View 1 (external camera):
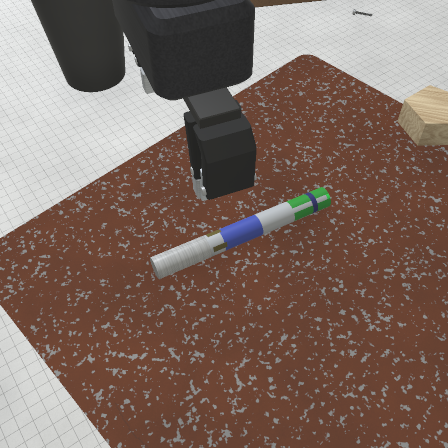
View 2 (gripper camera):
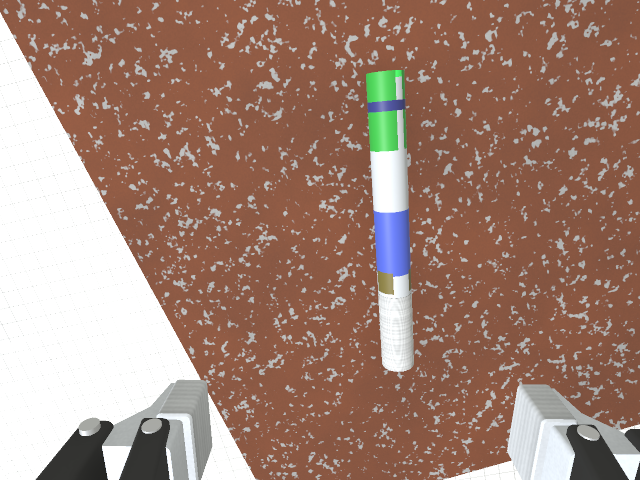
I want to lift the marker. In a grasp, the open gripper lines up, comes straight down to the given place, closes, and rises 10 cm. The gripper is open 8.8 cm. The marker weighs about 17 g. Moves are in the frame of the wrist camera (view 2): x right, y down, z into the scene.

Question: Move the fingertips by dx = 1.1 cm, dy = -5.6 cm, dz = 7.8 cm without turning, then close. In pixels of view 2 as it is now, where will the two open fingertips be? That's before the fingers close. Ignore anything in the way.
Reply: (276, 230) and (461, 231)

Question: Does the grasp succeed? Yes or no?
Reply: Yes

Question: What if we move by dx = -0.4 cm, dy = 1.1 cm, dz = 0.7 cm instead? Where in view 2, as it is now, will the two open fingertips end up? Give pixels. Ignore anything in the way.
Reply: (203, 441) and (488, 445)

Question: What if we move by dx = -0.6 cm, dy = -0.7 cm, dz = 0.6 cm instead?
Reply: (195, 384) and (481, 388)

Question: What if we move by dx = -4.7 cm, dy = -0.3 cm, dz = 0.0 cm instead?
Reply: (49, 402) and (348, 407)

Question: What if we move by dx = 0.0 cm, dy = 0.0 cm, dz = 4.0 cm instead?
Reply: (237, 372) and (464, 375)

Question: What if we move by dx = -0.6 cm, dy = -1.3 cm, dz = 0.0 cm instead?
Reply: (188, 369) and (489, 373)

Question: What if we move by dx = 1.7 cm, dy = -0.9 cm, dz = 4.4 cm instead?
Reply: (280, 347) and (503, 349)

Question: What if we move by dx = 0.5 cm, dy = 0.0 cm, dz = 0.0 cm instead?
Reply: (227, 414) and (528, 419)
